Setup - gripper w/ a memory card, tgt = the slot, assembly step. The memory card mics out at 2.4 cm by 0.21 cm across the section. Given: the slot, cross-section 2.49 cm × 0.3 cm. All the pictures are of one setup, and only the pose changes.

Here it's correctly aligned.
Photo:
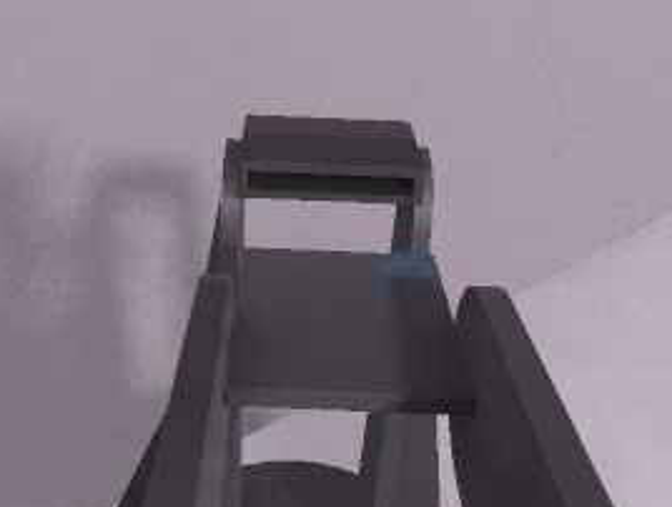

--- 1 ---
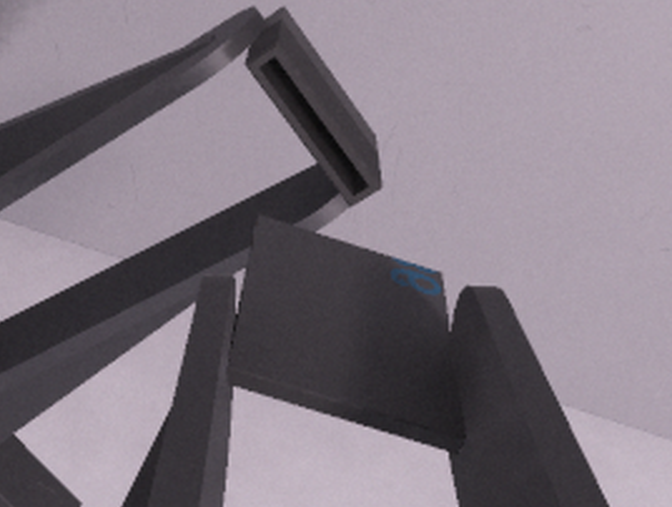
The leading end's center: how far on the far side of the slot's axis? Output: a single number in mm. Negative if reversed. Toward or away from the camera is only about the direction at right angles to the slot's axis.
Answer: +6
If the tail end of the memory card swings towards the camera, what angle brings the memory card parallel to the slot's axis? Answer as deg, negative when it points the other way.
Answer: +2.0
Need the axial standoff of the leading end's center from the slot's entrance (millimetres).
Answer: 29

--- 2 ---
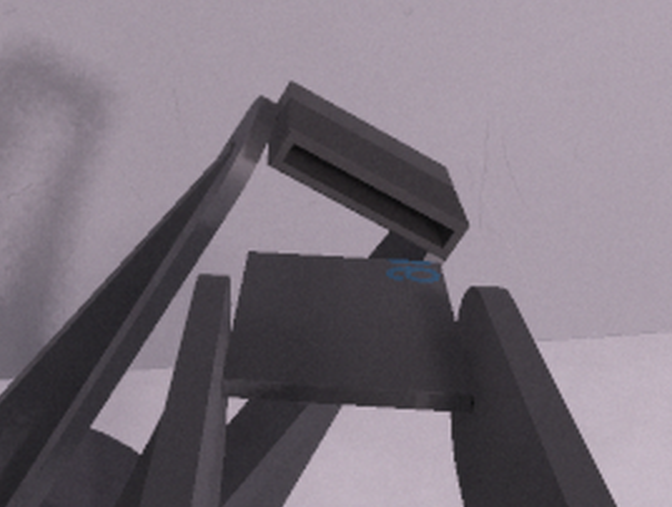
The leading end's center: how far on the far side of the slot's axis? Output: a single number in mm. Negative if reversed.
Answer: +5
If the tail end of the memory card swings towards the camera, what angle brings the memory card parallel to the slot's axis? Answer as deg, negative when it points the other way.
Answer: -2.8
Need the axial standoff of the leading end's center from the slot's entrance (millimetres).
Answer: 9

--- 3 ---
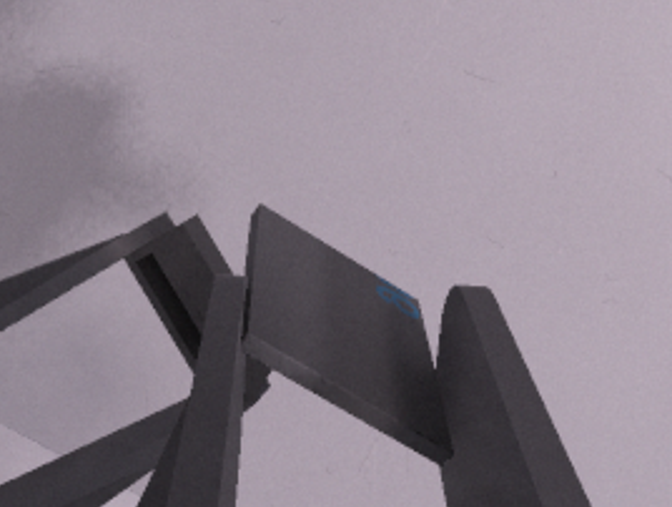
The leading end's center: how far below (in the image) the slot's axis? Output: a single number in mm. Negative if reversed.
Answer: -15
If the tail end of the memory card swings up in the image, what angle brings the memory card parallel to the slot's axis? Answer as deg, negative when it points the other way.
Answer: +13.9
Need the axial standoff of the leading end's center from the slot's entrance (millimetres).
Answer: 15

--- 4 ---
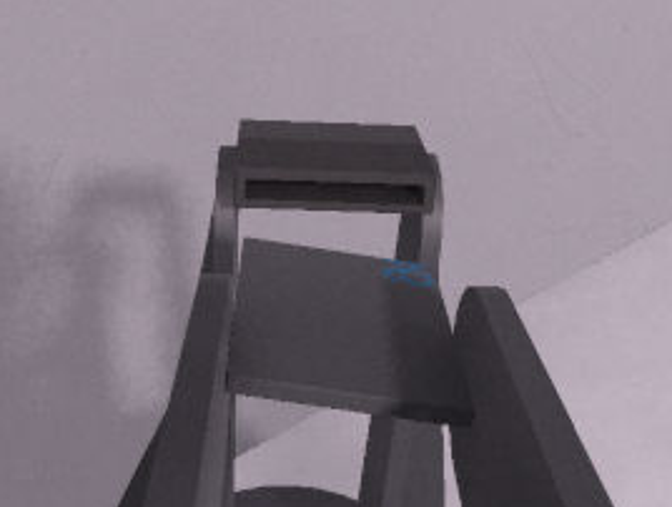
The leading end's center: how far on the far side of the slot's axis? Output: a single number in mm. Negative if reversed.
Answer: +3
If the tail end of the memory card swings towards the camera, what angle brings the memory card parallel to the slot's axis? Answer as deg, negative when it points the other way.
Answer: +0.7
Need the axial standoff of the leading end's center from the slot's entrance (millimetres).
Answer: 15

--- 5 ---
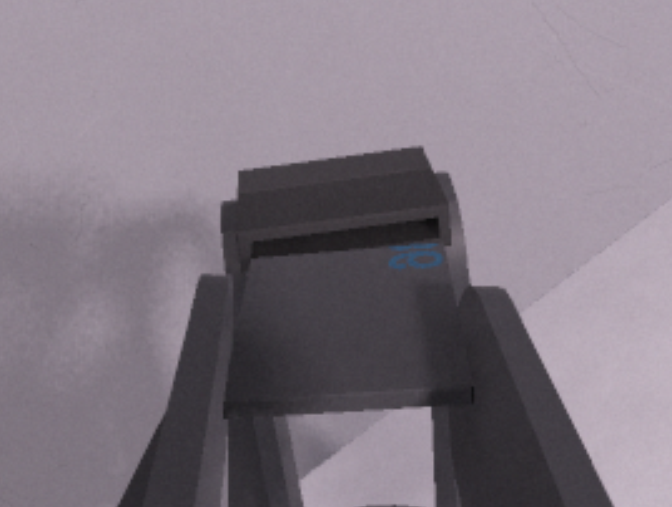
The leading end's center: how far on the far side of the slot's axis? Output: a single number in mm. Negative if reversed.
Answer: 0
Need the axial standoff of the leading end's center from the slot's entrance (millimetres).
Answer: 5
